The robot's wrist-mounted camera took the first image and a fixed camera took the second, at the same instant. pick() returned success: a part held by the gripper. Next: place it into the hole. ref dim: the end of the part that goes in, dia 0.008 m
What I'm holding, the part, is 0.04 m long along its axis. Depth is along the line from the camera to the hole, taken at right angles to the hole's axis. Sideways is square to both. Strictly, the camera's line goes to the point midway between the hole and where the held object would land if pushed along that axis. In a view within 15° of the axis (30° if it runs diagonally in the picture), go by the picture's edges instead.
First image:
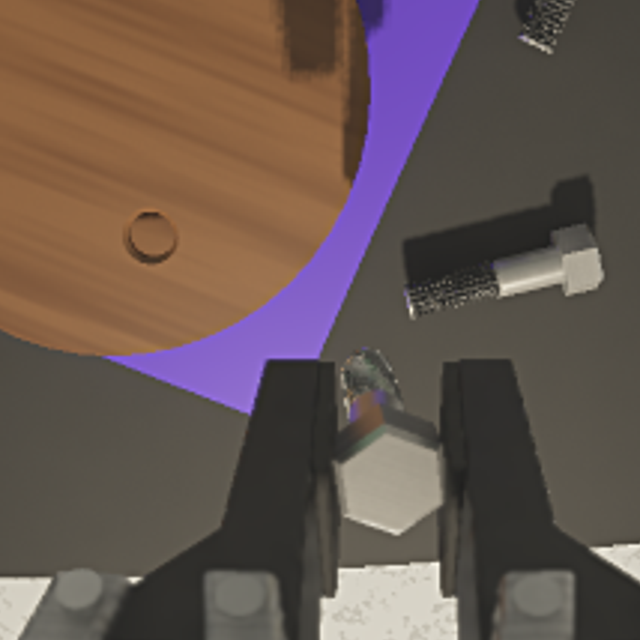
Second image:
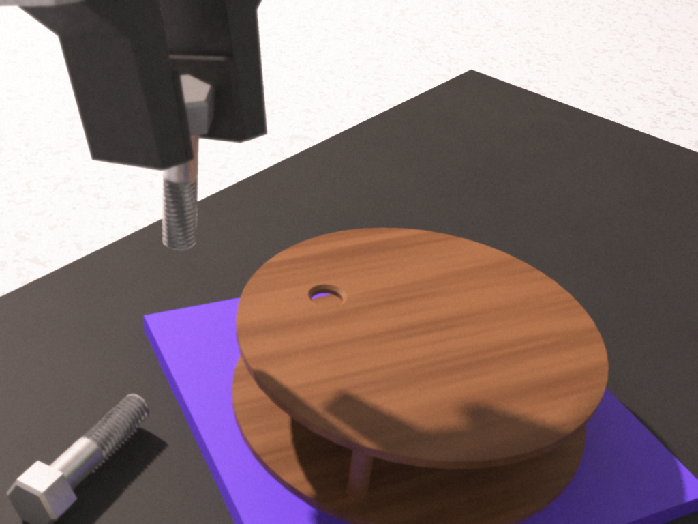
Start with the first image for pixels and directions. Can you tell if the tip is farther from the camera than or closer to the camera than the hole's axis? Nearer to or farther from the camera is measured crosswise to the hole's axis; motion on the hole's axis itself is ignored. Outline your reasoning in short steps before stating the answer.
The first image: tip at [366, 371], hole at [150, 236]
The second image: tip at [179, 240], hole at [327, 295]
Let g be the gap along the axis, d the offset away from the first image's camera, and s the offset to the right in the first image
s ≈ 41.2 mm
In the first image it looks -5.4 mm out along the axis: 0.33 g + 0.88 d - 0.35 s = -5.4
In the second image it looks 8.5 mm out along the axis: 0.82 g + 0.49 d - 0.3 s = 8.5
Solving: g = 24.9 mm, d = 0.9 mm
Answer: farther
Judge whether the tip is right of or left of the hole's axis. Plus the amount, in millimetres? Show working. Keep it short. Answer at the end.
Tip at [366, 371], hole at [150, 236]
Gap along the axis ≈ 25.1 mm
Pushed straight in, it lands at [365, 317]
Its miss has a component of 231.6 px right
Scale that way ≈ 5.62 px/mm
Offset = 231.6 / 5.62 = 41.2 mm
Answer: 41.2 mm right
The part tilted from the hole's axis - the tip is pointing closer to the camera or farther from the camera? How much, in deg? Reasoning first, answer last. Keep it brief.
Tip at [366, 371]
30 mm back along its center line: [384, 449]
If it were straight, that would be at [368, 465]
The difference has a component of 20.1 px closer to the camera
At about 7.21 px/mm, that's 20.1 / 7.21 = 2.8 mm
Its tail end leans asin(2.8 / 30) = 5° that way, so its tip points farther from the camera
Answer: 5° farther
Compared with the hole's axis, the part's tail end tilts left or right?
right
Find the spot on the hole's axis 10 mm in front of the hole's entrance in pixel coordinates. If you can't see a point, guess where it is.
[137, 251]
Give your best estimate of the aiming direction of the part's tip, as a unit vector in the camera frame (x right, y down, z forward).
[-0.09, -0.29, 0.95]
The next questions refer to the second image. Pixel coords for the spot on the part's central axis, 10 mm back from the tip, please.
[179, 206]
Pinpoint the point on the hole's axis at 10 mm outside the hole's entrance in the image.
[331, 264]
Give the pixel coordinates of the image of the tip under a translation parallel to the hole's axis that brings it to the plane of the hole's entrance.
[178, 326]
